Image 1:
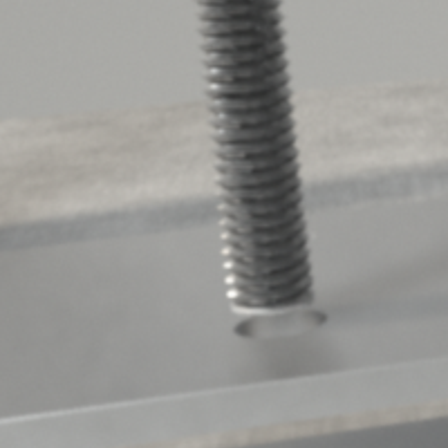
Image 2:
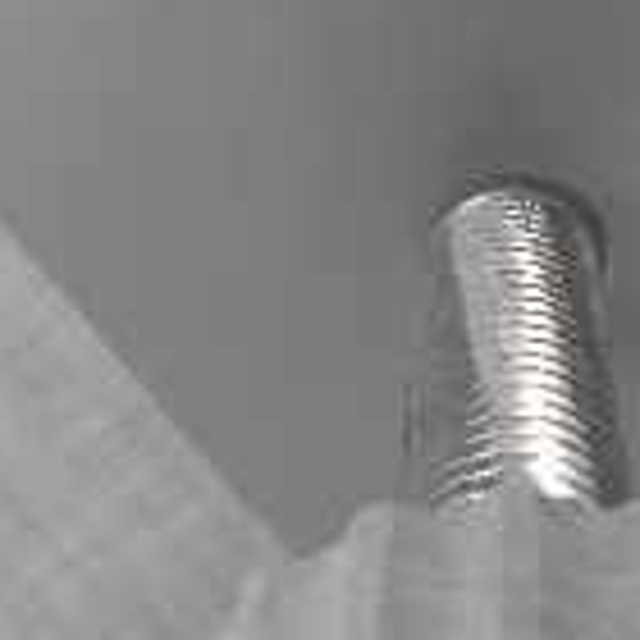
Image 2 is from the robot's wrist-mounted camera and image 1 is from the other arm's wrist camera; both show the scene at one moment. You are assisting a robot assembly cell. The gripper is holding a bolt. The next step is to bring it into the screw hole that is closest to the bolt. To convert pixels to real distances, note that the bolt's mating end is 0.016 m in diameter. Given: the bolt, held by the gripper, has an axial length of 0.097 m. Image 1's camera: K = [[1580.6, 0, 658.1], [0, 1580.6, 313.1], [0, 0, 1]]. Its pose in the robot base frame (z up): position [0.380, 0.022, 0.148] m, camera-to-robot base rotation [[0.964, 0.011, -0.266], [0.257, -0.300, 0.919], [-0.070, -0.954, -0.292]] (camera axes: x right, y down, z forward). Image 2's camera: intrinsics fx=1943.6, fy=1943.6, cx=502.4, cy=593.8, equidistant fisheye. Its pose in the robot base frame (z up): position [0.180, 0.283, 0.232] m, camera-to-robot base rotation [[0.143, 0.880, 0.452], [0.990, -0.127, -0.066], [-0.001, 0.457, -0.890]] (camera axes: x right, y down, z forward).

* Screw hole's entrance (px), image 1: x=280, y=323
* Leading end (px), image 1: x=273, y=304
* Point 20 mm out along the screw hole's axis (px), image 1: x=265, y=220
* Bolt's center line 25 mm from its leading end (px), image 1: x=258, y=174
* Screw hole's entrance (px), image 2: x=516, y=266
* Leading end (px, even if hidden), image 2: x=511, y=271
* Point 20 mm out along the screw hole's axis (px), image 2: x=518, y=341
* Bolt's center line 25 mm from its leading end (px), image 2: x=512, y=382
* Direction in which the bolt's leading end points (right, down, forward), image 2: [0.00, -0.49, 0.87]
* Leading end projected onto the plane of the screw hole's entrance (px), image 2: x=511, y=258
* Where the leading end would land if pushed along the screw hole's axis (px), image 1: x=276, y=324

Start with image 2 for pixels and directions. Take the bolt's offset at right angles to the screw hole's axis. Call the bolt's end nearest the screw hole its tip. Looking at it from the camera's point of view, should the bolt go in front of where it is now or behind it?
behind

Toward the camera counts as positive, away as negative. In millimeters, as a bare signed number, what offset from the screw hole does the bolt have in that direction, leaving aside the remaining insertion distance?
0.7

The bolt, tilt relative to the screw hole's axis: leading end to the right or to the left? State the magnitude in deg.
0 deg

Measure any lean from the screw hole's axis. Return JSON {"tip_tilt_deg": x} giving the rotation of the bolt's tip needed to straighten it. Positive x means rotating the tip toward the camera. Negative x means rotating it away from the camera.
{"tip_tilt_deg": -2}
